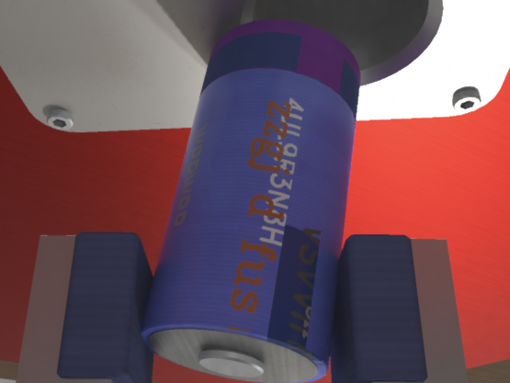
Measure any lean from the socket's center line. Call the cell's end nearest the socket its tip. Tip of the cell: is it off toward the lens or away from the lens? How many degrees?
Away from the lens, 2°

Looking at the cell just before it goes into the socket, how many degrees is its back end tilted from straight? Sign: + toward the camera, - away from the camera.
+2°

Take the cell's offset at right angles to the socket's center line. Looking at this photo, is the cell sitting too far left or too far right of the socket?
It's sitting too far left.

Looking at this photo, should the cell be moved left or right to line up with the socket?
It should be moved right.

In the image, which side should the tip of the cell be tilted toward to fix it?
Left

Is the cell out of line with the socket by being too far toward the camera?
No

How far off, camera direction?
6.7 mm too far from the camera.
